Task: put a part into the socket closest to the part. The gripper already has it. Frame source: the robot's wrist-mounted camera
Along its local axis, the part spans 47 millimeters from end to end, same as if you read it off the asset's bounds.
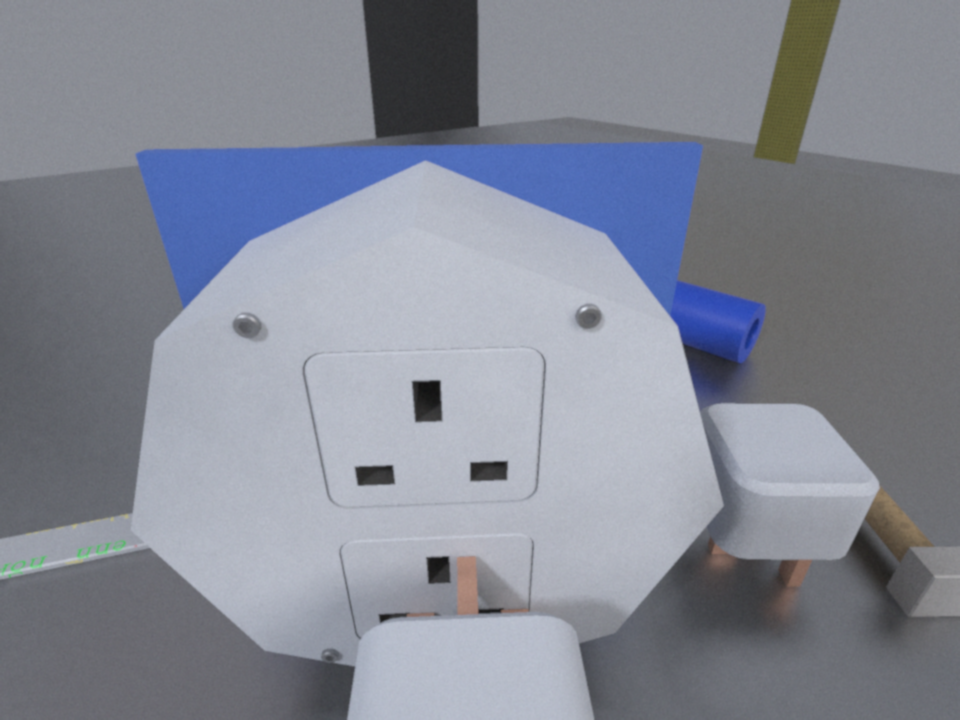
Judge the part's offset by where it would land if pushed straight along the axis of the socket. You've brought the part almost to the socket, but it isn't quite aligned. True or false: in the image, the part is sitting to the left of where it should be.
False
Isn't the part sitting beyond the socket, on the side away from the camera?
No
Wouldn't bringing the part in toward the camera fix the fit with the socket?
No
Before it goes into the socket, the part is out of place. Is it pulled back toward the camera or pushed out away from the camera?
Pulled back
